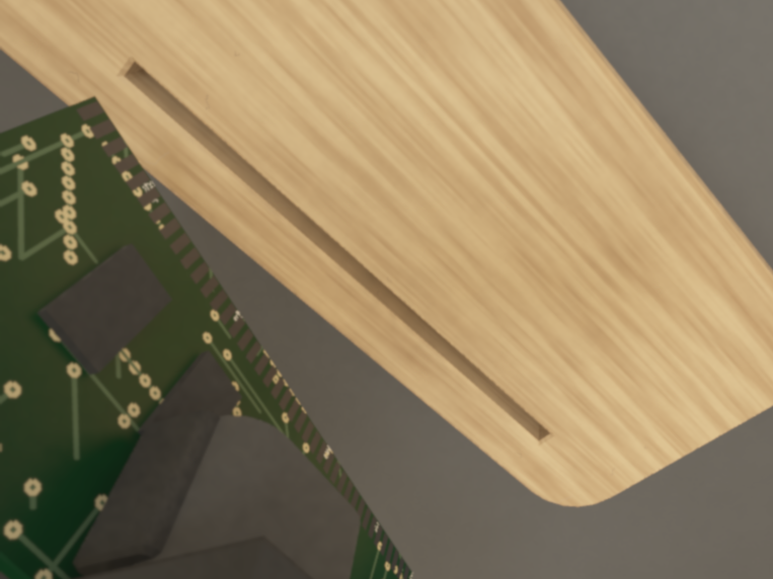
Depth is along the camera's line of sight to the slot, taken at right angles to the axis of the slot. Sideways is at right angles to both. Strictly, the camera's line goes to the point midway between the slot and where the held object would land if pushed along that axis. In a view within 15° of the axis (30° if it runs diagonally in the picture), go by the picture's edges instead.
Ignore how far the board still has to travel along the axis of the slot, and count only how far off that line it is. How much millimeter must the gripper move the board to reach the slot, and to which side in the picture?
3.0 mm to the right

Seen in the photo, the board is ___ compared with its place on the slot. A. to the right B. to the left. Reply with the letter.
B

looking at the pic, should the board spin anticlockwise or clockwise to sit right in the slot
anticlockwise

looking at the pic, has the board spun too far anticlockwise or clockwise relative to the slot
clockwise

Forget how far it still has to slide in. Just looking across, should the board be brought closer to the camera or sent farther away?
closer
